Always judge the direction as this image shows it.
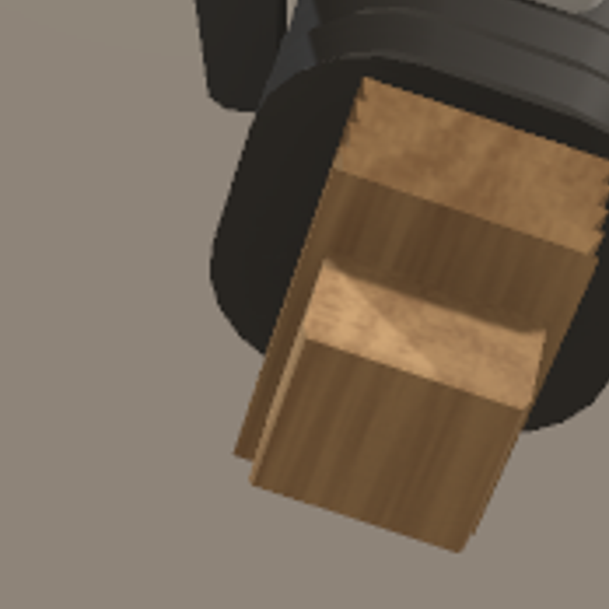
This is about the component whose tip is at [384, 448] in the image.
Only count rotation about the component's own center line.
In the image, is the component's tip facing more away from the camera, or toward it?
Toward

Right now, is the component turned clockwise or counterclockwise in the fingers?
Clockwise
